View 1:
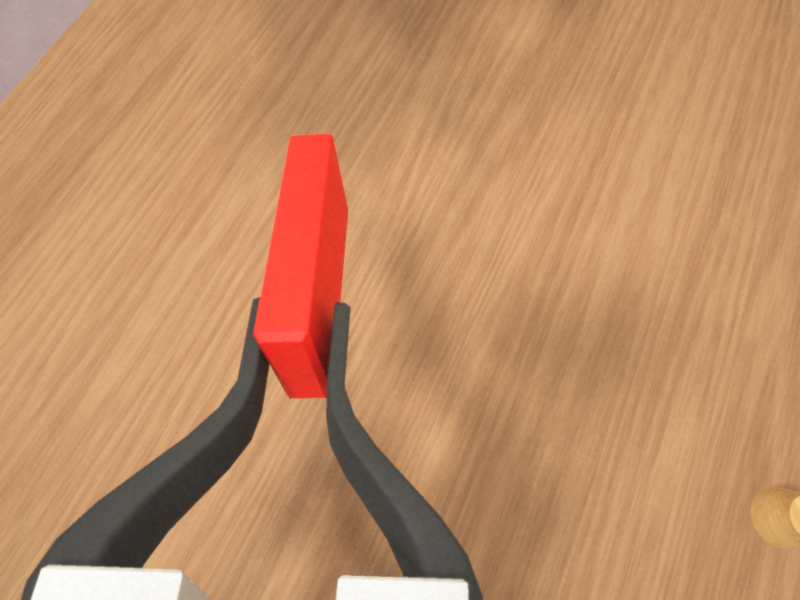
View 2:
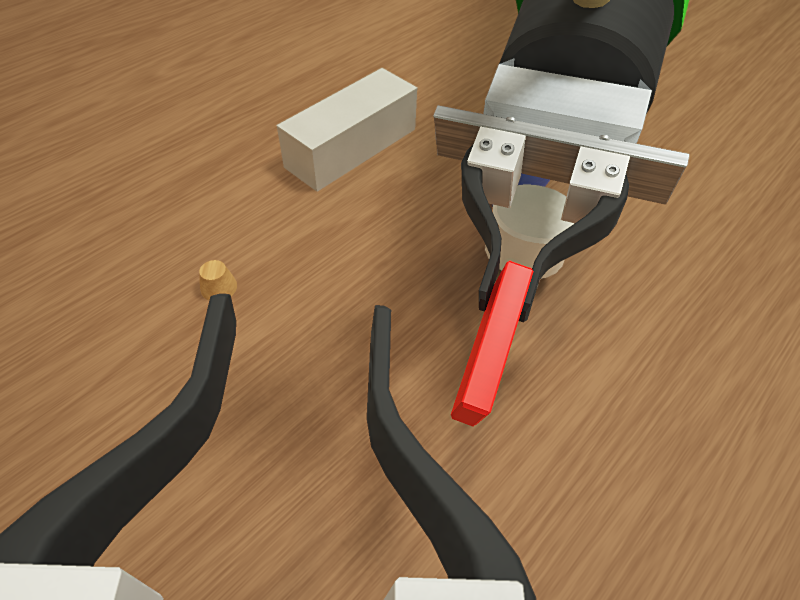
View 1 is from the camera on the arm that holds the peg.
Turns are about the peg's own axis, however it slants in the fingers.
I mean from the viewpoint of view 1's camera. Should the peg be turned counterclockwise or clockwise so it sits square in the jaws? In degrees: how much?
11 degrees clockwise

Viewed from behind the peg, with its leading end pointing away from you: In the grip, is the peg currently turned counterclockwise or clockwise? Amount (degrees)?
11 degrees counterclockwise
